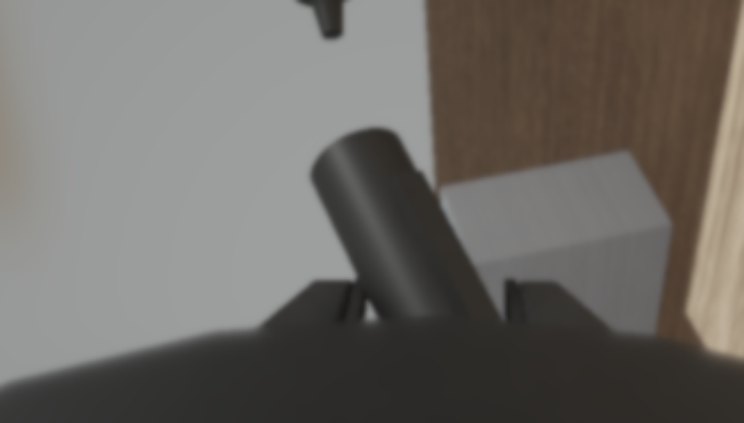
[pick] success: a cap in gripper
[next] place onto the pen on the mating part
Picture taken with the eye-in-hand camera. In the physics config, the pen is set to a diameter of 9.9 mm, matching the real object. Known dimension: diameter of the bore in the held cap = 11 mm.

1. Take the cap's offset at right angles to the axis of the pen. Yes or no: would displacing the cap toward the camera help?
Yes
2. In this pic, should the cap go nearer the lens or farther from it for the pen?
Nearer
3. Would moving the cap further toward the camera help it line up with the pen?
Yes
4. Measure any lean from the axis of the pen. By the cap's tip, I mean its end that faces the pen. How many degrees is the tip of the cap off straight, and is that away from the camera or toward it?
13°, away from the camera
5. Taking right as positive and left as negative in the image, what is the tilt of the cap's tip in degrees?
-15°
